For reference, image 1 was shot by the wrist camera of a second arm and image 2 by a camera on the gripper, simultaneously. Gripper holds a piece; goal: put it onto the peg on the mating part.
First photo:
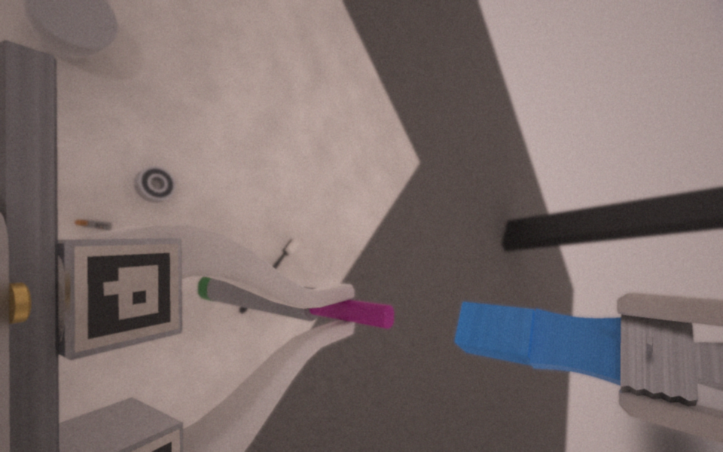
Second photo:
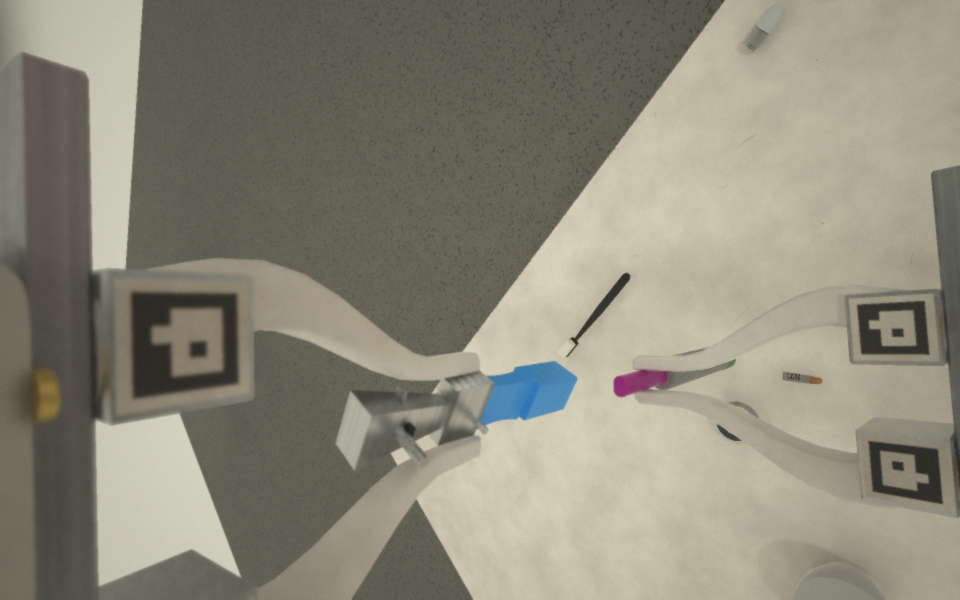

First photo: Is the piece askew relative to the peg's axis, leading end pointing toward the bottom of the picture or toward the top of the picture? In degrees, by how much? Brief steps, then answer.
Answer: Leading end at (464, 327)
50 mm back along its center line: (700, 363)
If it were straight, that would be at (701, 364)
The difference has a component of 1.5 px toward the top of the picture
At about 5.17 px/mm, that's 1.5 / 5.17 = 0.3 mm
Its tail end leans asin(0.3 / 50) = 0° that way
So: 0 deg

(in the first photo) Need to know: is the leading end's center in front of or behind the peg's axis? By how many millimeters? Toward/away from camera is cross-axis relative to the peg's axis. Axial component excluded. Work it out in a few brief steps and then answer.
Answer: The first photo: leading end at (464, 327), peg at (390, 317)
The second photo: leading end at (558, 385), peg at (619, 386)
Let g be the gap along the axis, d the offset away from the first photo's camera, and s the offset downward in the first photo
s ≈ -0.5 mm
In the first photo it looks 21.6 mm out along the axis: 0.82 g + 0.57 d = 21.6
In the second photo it looks -5.8 mm across the axis (down is positive): -0.54 d - 0.84 s = -5.8
Solving: g = 18.3 mm, d = 11.5 mm
So: 11.5 mm behind

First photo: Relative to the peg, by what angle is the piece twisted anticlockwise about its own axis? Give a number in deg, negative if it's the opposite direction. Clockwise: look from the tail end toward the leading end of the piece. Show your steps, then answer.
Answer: Across its leading end, its midline runs from (460, 348) to (468, 307)
Matched to the peg, that would run from (464, 348) to (464, 305)
So it's rolled about 28° clockwise
So: -28

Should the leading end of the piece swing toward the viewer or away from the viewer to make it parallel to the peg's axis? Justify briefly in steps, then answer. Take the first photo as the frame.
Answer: If it were straight, the piece would be seen about 66° from end-on
It's seen about 68° from end-on
Its tail end leans 68 - 66 = 2° away from the viewer, so its leading end points toward the viewer
So: away

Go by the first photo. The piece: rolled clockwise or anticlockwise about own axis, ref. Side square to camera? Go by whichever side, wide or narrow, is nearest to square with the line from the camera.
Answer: clockwise

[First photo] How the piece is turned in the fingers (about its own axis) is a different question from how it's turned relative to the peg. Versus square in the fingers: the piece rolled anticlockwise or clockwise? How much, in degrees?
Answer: 28 deg clockwise
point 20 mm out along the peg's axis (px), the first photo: (451, 327)
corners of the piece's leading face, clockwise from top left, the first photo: (462, 300), (473, 313), (466, 353), (453, 342)
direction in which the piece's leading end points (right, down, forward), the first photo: [-0.78, 0.02, 0.62]
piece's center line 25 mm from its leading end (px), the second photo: (506, 396)
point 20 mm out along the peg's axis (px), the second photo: (588, 396)
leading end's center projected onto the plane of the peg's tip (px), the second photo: (588, 377)
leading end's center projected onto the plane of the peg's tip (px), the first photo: (410, 318)
